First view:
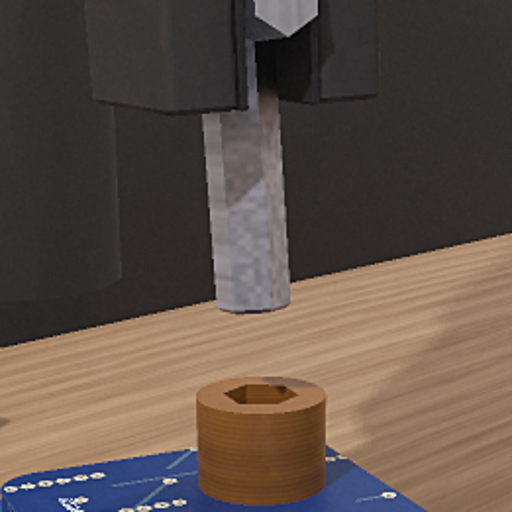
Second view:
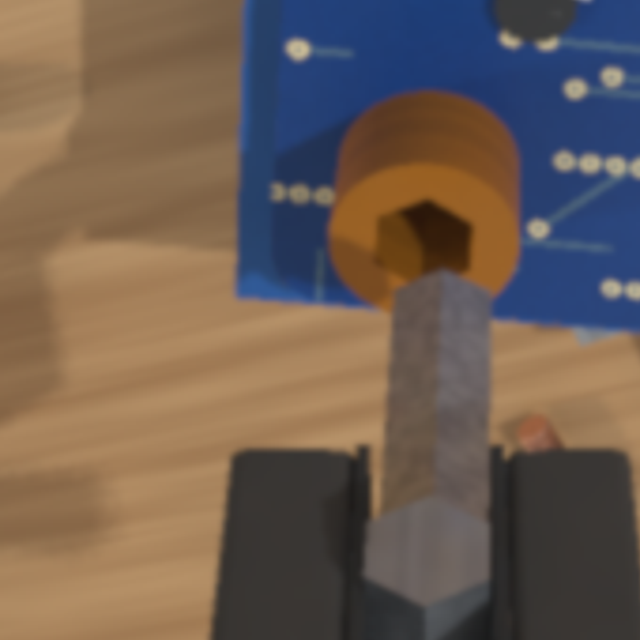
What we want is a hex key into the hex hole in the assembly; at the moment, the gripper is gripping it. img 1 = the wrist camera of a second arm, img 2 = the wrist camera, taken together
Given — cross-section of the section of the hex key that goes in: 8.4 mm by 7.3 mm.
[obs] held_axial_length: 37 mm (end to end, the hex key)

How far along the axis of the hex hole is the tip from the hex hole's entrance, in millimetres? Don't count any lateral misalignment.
10.9 mm

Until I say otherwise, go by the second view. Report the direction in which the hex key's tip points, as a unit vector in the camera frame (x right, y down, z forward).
[0.03, -0.68, 0.73]

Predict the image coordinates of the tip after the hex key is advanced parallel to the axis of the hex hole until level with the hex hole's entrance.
(447, 223)

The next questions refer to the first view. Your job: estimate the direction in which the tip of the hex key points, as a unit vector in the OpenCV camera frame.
[0.05, 0.97, 0.25]

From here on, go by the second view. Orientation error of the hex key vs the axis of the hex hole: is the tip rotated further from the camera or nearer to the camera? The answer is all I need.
nearer

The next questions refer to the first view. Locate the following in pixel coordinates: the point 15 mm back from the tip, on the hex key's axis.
(244, 175)

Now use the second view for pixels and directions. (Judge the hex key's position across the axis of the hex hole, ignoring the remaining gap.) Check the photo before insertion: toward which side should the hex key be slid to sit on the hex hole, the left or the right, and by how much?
The left, 1.8 mm

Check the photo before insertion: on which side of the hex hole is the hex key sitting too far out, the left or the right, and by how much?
The right, 1.8 mm

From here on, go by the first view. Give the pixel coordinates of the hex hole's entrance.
(261, 394)

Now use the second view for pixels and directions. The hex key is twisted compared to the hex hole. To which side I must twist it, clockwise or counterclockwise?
Clockwise

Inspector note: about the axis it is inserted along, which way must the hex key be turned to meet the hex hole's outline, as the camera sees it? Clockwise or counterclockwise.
clockwise

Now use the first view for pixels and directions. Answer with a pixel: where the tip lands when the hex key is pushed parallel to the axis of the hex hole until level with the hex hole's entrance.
(255, 401)

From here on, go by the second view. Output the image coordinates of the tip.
(442, 306)

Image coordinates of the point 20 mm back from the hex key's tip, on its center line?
(435, 509)

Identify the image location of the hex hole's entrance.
(424, 244)

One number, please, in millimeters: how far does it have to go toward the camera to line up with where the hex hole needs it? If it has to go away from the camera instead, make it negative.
-2.2 mm

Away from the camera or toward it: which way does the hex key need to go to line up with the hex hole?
away

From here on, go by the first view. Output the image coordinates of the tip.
(254, 309)

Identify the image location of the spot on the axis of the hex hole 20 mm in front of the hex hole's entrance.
(258, 225)
